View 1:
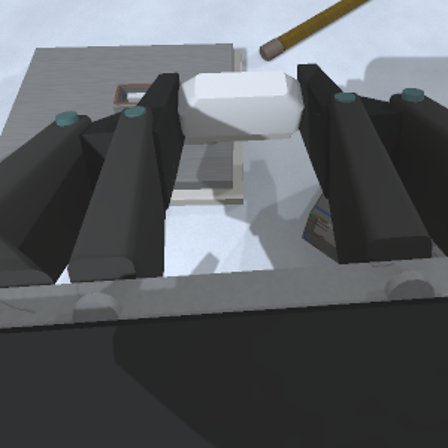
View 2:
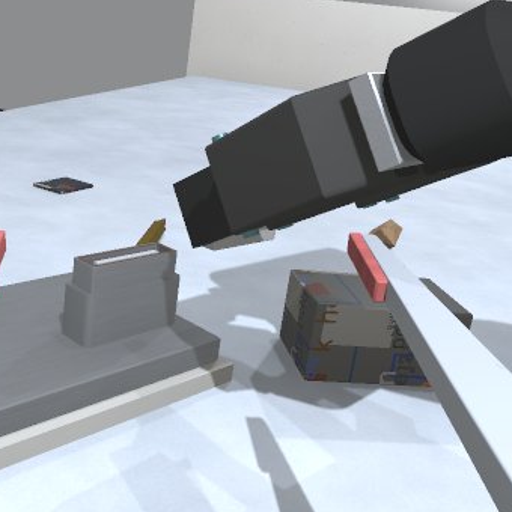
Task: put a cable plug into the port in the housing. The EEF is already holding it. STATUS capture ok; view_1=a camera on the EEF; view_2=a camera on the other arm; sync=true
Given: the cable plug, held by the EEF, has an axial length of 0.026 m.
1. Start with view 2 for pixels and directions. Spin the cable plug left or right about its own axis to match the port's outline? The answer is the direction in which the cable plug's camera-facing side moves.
Left

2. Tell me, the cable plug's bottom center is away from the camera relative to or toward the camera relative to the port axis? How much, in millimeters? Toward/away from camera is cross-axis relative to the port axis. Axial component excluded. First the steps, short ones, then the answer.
View 2: bottom at [237, 241], port at [127, 254]
View 1: bottom at [239, 131], port at [161, 93]
Let g be the gap along the axis, d the offset away from view 2's camera, and s the offset to the right in view 2
s ≈ 35.6 mm
In view 2 it looks 7.6 mm out along the axis: 0.94 g + 0.33 d - 0.03 s = 7.6
In view 1 it looks 20.4 mm across the axis (right is positive): 0.91 d + 0.4 s = 20.4
Solving: g = 6.8 mm, d = 6.8 mm
So: Away, 6.8 mm
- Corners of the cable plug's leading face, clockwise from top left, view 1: [190, 124], [287, 120], [290, 139], [189, 143]
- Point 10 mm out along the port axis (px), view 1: [156, 76]
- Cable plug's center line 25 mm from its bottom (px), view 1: [240, 86]
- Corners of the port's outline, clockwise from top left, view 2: [80, 258], [156, 243], [171, 250], [94, 265]
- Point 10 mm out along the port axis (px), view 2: [130, 225]
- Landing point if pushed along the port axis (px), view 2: [234, 260]
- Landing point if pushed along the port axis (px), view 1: [240, 141]

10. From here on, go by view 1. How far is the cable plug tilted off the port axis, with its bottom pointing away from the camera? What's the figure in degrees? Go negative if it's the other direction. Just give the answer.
1
